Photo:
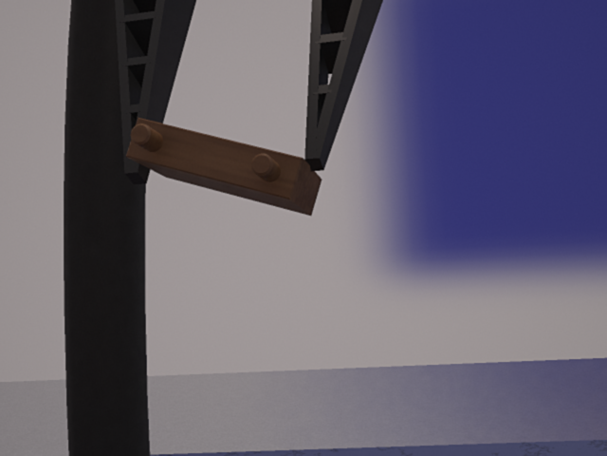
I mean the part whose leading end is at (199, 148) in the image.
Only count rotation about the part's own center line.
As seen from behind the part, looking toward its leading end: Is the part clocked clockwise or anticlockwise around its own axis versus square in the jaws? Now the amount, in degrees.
Anticlockwise, 18°
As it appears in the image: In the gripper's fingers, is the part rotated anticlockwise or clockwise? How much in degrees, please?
Clockwise, 18°
